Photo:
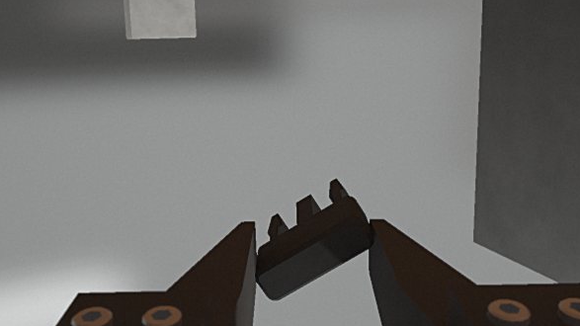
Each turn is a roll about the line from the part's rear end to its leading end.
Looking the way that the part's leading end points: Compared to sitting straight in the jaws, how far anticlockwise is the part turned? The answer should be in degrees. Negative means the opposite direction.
31.3

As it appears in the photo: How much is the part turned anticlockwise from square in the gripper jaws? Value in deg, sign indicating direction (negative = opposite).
31.3
